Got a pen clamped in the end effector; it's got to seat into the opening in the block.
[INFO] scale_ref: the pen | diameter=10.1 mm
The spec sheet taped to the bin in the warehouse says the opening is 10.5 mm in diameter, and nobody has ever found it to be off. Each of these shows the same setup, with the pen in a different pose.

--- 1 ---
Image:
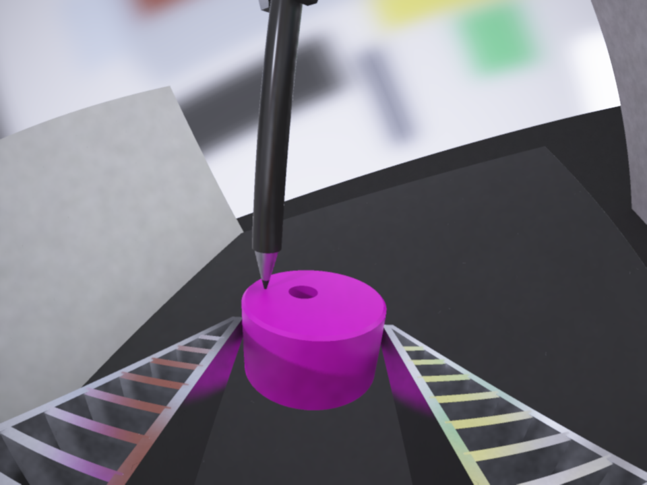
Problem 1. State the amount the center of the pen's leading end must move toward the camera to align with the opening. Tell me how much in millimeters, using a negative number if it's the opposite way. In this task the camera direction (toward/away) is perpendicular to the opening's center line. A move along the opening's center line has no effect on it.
1.4
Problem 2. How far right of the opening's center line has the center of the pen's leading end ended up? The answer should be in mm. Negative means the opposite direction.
-13.5
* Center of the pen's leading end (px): (265, 288)

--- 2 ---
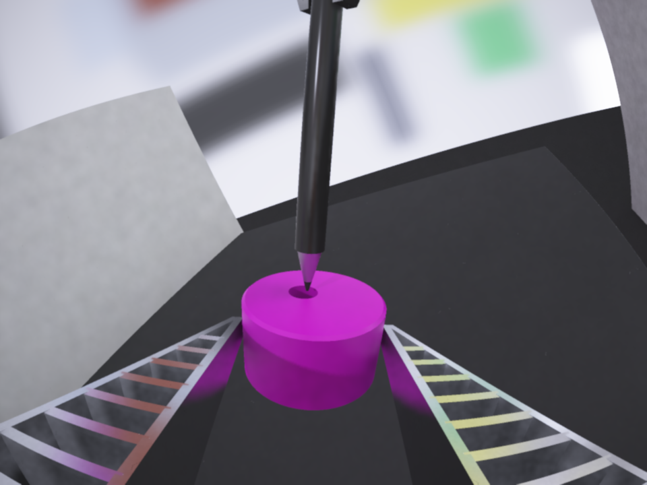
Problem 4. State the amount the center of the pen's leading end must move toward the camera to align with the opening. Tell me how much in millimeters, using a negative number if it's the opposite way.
-0.3
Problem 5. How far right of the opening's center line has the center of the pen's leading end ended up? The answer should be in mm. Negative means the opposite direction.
1.4
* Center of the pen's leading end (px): (307, 290)

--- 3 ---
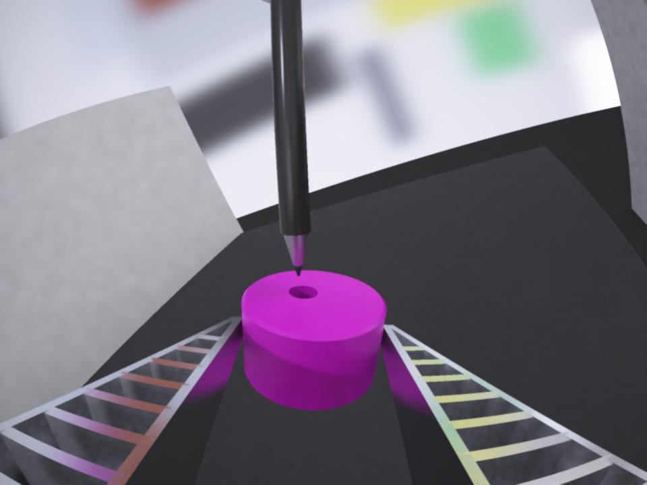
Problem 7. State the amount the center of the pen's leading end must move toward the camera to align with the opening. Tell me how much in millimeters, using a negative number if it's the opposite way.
-0.8
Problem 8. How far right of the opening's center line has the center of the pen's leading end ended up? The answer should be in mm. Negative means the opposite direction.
-1.9
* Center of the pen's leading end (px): (298, 275)

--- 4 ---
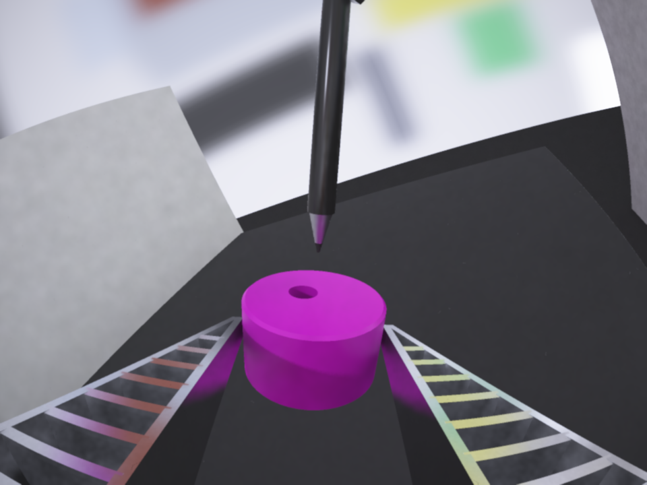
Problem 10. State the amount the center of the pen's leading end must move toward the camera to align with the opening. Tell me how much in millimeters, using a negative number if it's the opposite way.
12.0
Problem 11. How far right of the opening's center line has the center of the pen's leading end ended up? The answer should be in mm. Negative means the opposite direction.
4.5
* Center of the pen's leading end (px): (318, 252)

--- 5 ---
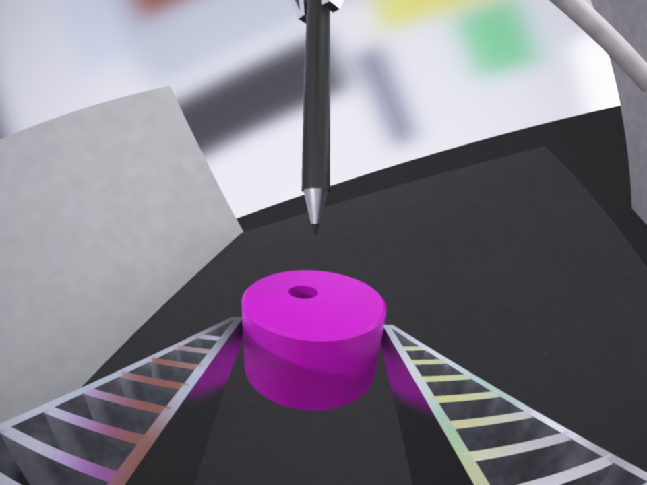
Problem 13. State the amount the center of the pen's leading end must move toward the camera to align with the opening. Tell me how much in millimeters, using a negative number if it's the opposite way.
3.1
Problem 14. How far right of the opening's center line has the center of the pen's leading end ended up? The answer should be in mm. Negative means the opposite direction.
3.0
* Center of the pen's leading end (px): (315, 235)

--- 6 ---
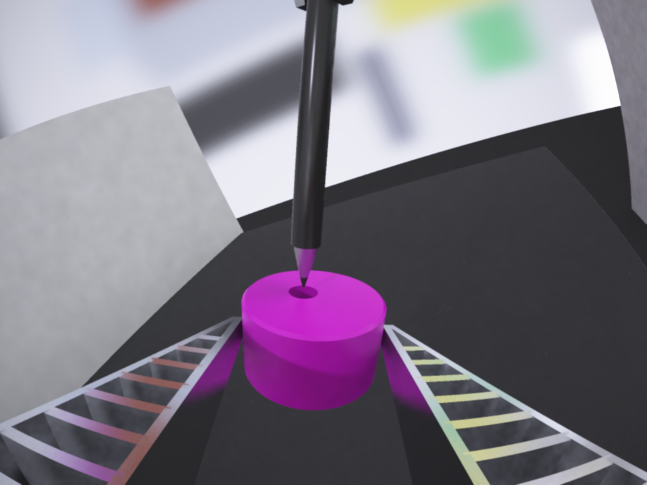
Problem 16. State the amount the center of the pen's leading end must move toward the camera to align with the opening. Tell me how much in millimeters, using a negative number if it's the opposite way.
0.0
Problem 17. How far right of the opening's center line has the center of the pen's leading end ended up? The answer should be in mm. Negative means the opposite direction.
0.0
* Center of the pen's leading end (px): (303, 286)

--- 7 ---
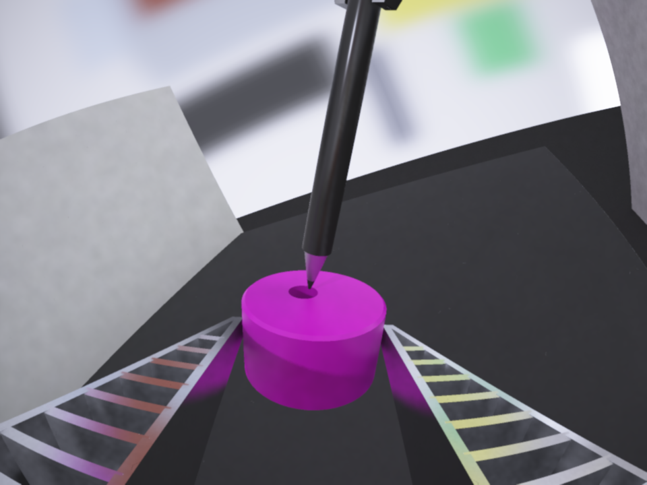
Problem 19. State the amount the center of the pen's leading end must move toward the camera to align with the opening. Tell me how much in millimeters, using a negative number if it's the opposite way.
1.3
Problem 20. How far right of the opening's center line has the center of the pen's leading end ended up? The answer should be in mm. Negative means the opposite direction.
2.1
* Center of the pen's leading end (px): (309, 288)

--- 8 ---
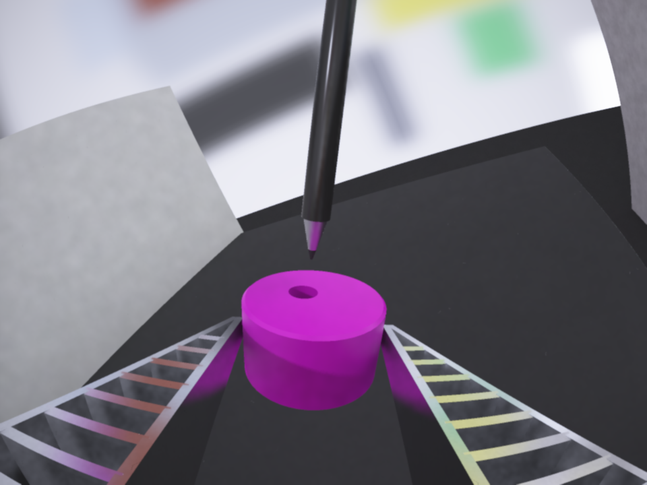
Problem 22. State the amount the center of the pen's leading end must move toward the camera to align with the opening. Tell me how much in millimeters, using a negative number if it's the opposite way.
6.5
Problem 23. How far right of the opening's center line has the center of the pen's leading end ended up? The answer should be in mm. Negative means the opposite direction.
2.2
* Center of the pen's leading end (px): (311, 259)
